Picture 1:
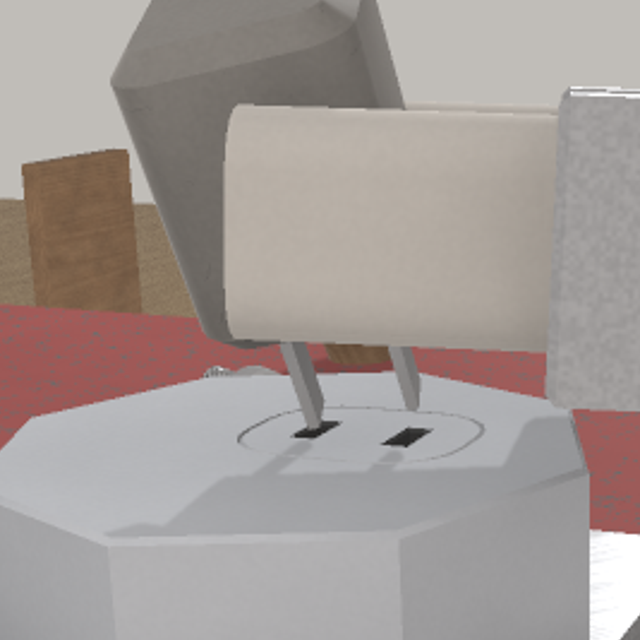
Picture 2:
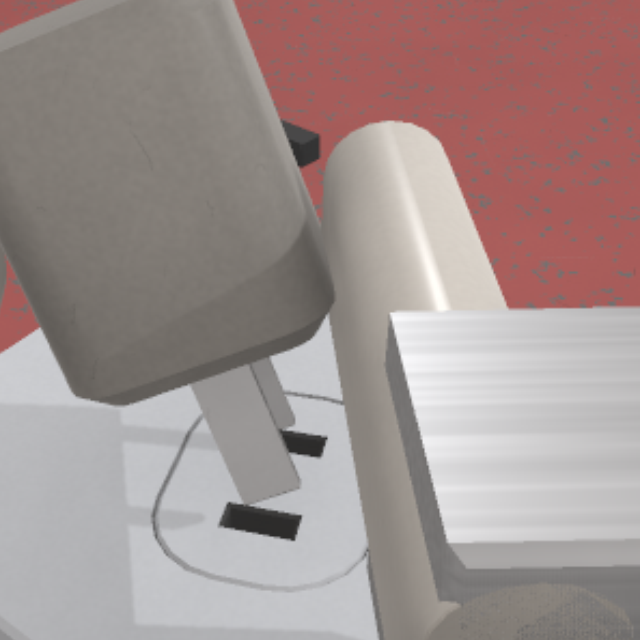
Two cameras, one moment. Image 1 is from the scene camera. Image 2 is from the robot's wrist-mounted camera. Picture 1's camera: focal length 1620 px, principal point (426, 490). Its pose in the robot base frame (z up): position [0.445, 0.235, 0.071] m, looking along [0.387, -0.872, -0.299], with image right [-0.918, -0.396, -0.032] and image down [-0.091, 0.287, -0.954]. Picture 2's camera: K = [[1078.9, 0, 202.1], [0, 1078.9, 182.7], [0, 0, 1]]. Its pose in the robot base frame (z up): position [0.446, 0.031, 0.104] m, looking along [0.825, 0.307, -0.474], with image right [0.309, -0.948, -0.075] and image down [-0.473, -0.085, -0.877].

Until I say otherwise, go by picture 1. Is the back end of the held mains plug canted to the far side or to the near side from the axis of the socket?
near side
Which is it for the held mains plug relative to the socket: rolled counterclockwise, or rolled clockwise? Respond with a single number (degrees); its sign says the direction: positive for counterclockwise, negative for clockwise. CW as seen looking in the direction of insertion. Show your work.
Across its tip, its midline runs from (311, 418) to (420, 397)
Matched to the socket, that would run from (316, 408) to (416, 407)
So it's rolled about 18° counterclockwise
Answer: 18
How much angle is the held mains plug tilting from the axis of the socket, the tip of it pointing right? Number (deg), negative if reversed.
13
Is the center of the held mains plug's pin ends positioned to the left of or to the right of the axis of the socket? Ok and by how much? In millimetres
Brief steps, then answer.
Tip at (365, 407), socket at (361, 433)
Gap along the axis ≈ 3.4 mm
Pushed straight in, it lands at (367, 433)
Its miss has a component of 5.4 px right
Scale that way ≈ 7.92 px/mm
Offset = 5.4 / 7.92 = 0.7 mm
Answer: 0.7 mm right
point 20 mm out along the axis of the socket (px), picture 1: (354, 275)
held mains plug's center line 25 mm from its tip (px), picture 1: (309, 230)
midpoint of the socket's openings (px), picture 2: (275, 479)
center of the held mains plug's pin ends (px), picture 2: (272, 461)
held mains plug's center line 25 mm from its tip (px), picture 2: (186, 264)
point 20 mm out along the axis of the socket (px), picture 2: (267, 335)
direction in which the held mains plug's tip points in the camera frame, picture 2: [0.37, 0.89, 0.27]
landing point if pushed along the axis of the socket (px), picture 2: (273, 484)
